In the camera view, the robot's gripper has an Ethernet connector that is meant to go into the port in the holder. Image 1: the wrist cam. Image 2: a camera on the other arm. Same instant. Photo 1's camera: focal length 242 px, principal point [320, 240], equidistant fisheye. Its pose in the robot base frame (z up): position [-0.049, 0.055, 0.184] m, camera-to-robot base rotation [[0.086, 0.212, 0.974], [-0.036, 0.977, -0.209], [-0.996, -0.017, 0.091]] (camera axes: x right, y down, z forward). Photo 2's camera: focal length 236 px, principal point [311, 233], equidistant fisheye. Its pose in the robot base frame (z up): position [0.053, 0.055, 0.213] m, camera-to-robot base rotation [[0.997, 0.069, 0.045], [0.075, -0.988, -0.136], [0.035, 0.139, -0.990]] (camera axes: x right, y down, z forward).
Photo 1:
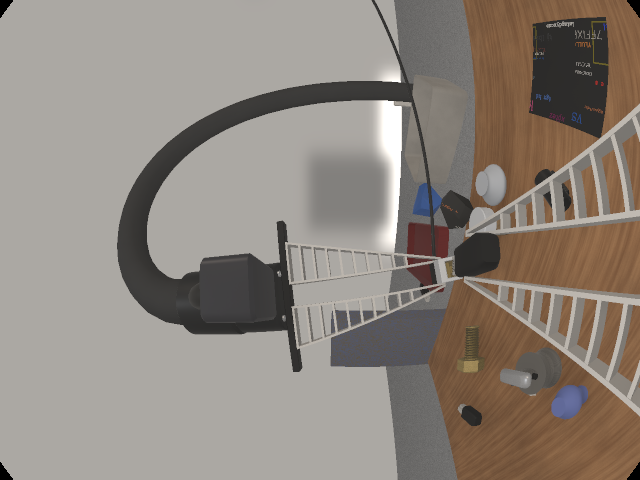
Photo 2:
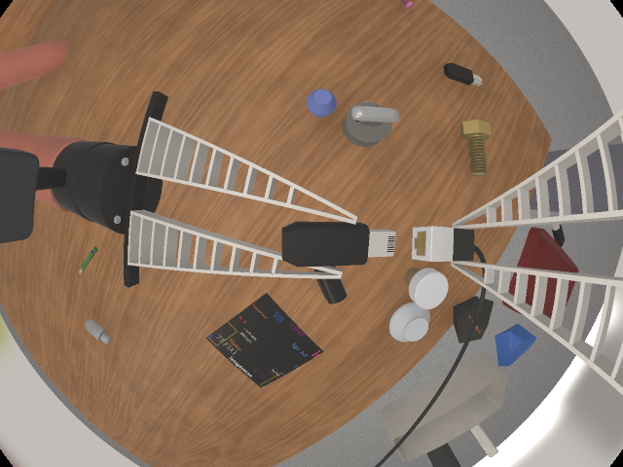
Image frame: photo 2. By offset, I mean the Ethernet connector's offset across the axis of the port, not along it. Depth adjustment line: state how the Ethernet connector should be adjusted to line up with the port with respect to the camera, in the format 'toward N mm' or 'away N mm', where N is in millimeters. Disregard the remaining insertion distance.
away 1.4 mm
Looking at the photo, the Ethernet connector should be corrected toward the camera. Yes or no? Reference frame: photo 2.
No
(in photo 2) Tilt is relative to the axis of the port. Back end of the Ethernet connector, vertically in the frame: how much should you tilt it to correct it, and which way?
3°, up
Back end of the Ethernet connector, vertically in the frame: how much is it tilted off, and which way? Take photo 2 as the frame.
3°, down
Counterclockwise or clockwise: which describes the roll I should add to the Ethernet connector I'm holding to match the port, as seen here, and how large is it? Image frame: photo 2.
Counterclockwise, 11°.
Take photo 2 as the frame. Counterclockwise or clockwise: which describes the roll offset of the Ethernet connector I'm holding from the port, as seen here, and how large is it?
Clockwise, 11°.
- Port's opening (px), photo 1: [450, 268]
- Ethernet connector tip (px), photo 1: [456, 266]
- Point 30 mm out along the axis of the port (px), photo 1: [464, 263]
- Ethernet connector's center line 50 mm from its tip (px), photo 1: [490, 248]
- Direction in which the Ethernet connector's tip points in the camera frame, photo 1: [0.22, 0.26, 0.94]
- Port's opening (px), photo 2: [421, 243]
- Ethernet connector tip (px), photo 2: [391, 242]
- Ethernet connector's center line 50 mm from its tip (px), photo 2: [284, 243]
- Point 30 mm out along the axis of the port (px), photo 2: [370, 241]
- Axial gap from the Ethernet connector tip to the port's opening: 19.3 mm
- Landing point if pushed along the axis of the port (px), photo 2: [422, 243]
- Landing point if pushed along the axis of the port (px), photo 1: [449, 269]
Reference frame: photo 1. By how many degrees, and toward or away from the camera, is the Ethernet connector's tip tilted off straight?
2 degrees, toward the camera.
